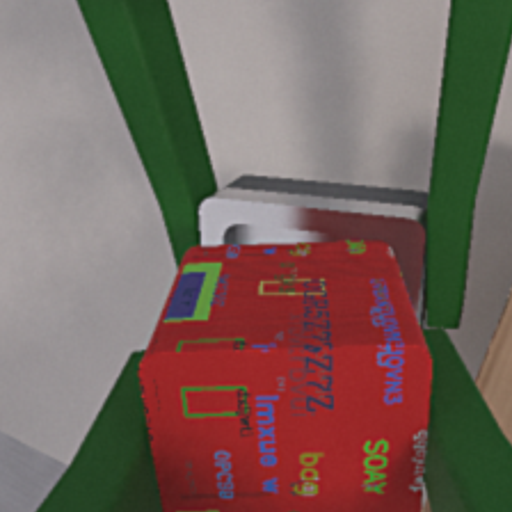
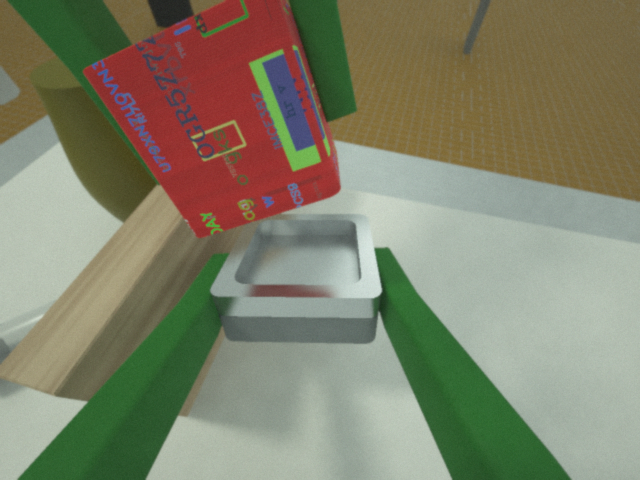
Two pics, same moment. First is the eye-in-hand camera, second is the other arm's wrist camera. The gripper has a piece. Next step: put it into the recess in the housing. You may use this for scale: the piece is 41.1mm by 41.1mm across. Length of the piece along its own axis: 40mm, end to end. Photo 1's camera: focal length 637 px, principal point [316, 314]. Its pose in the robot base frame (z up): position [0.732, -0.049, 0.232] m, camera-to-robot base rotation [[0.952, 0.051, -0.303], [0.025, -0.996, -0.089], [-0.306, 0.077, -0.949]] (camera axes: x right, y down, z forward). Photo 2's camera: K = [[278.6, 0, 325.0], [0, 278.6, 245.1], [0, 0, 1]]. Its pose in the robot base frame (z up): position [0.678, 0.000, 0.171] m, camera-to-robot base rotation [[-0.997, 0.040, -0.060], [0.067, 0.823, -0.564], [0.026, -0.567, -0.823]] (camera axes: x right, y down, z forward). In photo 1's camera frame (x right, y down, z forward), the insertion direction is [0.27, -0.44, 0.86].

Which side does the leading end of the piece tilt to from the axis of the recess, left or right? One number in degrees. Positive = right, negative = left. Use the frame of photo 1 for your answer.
-18
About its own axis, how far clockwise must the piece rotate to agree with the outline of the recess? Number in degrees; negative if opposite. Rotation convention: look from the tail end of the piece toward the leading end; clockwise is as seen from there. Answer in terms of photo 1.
2
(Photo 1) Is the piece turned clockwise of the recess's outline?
No.
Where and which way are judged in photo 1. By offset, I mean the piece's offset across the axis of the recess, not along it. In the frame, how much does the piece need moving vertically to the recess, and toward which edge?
10 mm, toward the bottom edge
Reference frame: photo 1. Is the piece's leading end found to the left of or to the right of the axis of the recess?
right
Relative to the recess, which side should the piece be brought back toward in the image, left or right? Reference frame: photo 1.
Left
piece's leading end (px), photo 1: [291, 335]
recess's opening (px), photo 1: [306, 313]
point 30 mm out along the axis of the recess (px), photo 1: [266, 374]
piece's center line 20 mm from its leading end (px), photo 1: [291, 391]
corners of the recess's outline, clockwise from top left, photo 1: [221, 221], [398, 241], [386, 400], [229, 373]
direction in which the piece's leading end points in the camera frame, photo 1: [-0.03, -0.47, 0.88]
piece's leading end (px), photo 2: [275, 188]
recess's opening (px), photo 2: [302, 247]
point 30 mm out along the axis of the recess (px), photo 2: [296, 173]
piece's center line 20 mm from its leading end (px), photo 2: [245, 122]
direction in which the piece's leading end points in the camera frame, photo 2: [0.32, 0.80, 0.51]
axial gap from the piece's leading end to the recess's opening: 29 mm
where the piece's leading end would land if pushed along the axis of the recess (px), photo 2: [285, 261]
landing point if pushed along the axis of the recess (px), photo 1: [328, 281]
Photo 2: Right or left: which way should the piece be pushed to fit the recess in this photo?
It should be pushed to the right.
